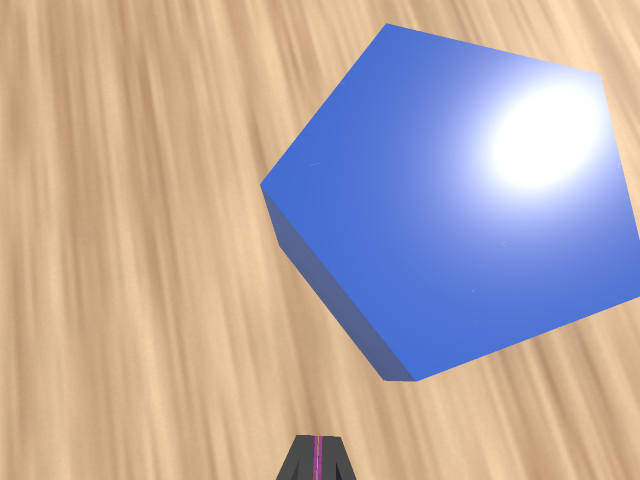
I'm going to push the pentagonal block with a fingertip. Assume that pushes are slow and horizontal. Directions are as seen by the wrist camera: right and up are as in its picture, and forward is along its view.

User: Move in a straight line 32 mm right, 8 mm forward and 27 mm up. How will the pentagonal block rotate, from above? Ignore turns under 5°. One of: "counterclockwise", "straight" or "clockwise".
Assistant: counterclockwise

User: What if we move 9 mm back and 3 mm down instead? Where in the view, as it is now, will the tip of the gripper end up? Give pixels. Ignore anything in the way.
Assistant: (317, 479)
